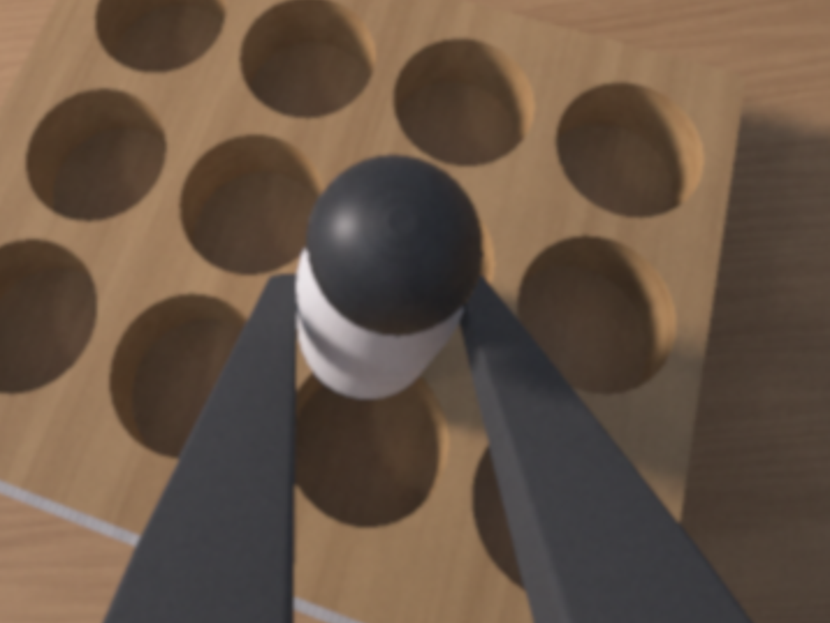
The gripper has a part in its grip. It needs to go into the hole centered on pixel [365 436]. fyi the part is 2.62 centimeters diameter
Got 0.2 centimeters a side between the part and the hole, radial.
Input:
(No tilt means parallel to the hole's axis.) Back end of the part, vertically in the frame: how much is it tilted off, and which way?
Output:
3°, down
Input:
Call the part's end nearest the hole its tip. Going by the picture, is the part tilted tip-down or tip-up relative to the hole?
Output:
tip-up
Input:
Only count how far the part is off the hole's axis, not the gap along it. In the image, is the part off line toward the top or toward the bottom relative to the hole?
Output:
Toward the top
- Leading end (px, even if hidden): (366, 326)
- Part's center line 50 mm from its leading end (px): (385, 271)
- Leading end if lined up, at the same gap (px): (365, 434)
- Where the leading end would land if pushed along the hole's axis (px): (366, 329)
